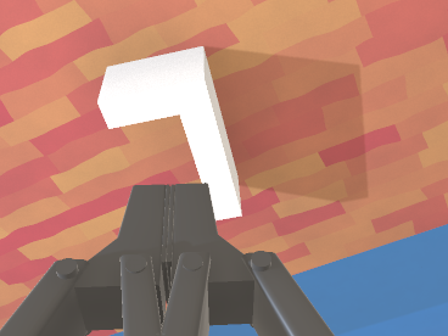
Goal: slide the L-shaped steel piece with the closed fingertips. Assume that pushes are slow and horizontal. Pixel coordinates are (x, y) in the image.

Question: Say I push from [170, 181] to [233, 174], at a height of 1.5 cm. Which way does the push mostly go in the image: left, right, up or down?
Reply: right

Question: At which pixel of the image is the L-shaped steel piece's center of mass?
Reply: [191, 125]

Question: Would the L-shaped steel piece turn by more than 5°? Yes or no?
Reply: Yes
